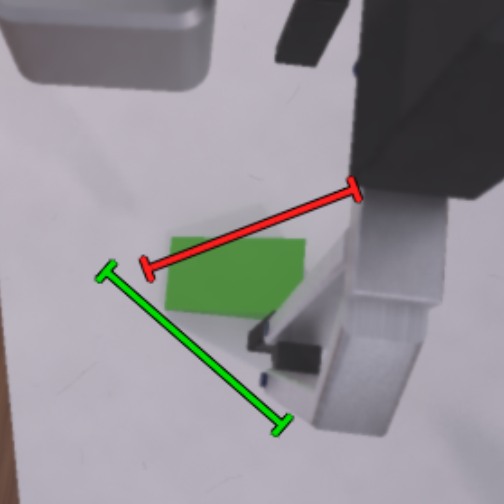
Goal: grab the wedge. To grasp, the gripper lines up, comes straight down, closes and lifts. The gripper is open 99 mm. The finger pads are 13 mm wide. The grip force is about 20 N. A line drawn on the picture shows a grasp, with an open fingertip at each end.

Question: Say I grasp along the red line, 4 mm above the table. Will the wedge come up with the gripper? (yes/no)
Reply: no
